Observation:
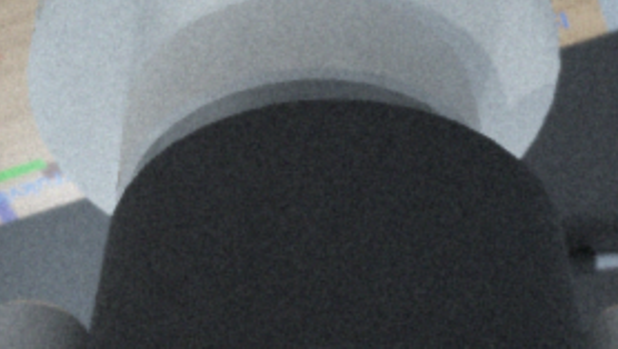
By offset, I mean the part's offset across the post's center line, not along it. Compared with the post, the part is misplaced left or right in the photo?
Right
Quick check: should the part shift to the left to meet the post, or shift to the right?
It should shift to the left.
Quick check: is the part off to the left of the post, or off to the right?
It's off to the right.
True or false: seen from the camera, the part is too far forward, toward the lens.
True
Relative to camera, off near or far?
Near
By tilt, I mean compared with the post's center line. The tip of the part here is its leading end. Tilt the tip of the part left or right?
Left
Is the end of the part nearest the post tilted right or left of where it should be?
right
